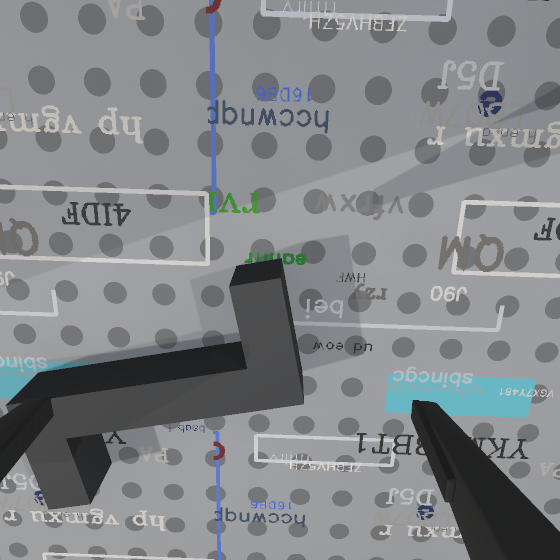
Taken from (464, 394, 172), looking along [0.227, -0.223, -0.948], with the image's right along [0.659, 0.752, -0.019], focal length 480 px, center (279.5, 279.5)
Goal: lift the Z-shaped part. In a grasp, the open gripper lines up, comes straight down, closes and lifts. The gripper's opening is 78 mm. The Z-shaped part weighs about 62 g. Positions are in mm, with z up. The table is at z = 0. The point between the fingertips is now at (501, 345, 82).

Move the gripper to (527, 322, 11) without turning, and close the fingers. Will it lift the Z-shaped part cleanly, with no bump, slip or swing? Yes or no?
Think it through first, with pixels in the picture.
Open fingertips: (152, 380) and (357, 381)
Their height above the table: 11 mm
Way in: a finger hits the Z-shaped part at (139, 392).
Answer: No
